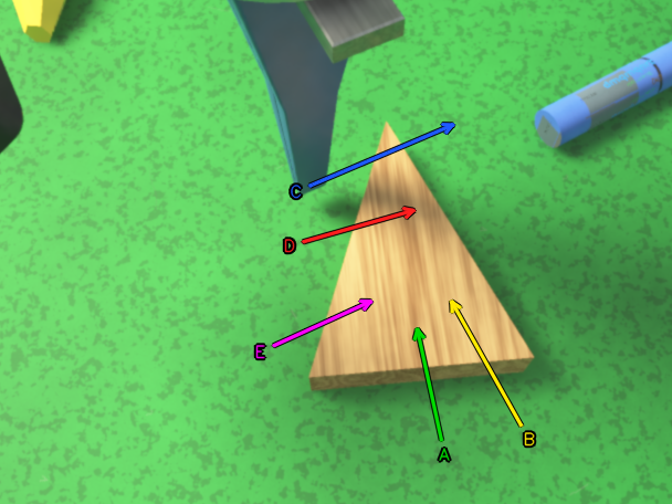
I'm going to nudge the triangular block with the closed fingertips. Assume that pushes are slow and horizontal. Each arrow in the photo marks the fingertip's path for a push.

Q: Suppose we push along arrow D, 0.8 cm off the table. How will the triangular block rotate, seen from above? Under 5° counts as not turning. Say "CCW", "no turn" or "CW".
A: CW
